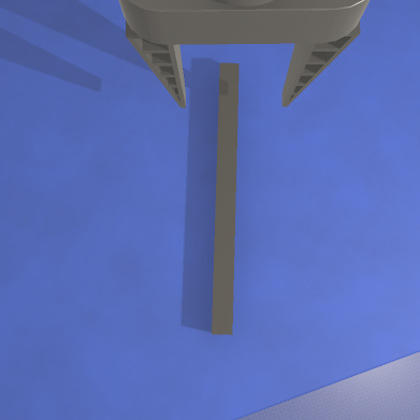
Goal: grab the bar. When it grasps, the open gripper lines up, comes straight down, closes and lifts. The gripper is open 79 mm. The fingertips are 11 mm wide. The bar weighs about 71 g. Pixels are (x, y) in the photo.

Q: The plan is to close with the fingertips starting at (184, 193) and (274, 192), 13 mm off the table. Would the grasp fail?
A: No
